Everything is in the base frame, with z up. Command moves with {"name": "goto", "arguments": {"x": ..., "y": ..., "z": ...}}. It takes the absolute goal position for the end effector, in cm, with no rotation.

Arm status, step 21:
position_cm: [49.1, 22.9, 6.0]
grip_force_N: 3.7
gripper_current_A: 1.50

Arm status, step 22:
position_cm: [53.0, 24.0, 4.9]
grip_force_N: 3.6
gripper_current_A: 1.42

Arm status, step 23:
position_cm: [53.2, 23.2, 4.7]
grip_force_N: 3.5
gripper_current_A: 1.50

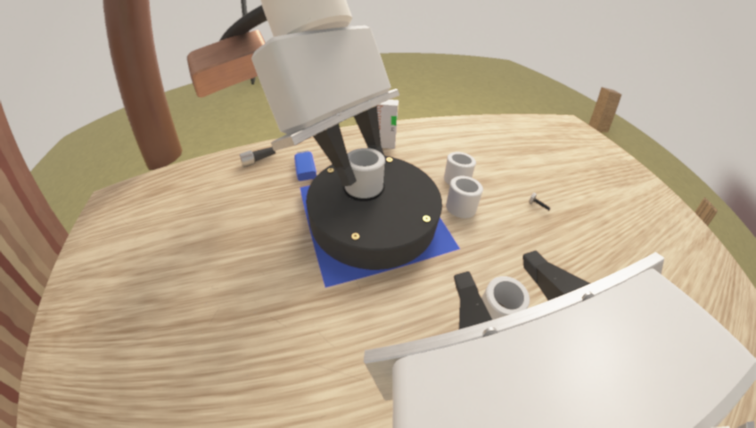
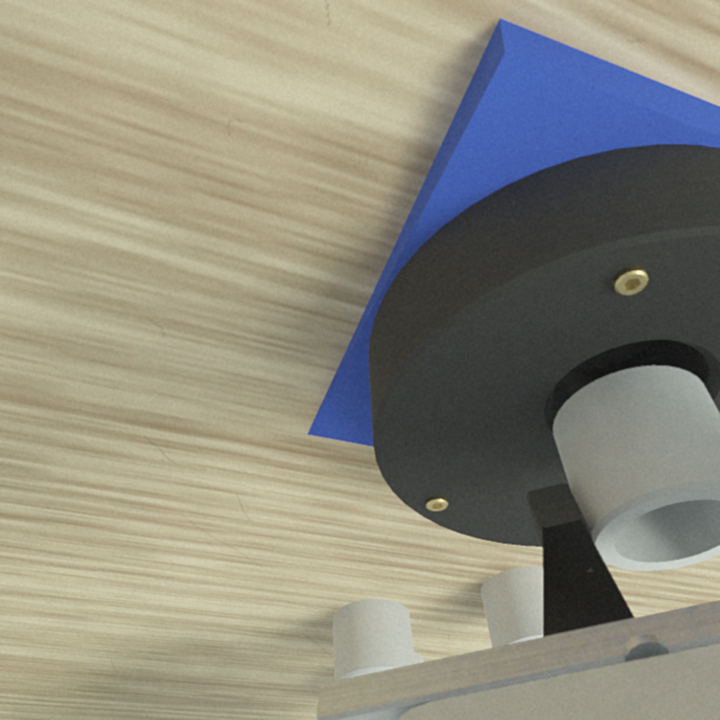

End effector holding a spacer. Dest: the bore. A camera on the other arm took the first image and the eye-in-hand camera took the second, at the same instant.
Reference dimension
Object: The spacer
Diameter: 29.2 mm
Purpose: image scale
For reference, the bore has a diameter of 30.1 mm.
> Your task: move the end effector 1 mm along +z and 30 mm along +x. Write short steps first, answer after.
Now at [53.2, 23.2, 4.7]
Move by [3.0, 0.0, 0.1]
x: 53.2 + 3.0 = 56.2
y: 23.2 + 0.0 = 23.2
z: 4.7 + 0.1 = 4.8
Answer: {"name": "goto", "arguments": {"x": 56.2, "y": 23.2, "z": 4.8}}
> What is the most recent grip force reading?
3.5 N
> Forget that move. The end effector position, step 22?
[53.0, 24.0, 4.9]
